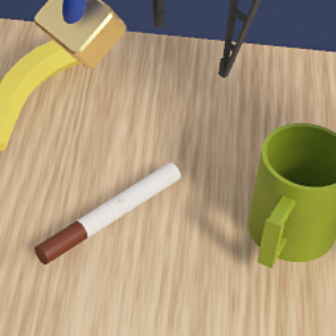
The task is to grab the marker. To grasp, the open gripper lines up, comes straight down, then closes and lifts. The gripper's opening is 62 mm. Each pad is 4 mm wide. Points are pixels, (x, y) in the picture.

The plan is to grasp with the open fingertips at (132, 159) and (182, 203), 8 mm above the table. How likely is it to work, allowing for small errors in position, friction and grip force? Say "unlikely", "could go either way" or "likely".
likely
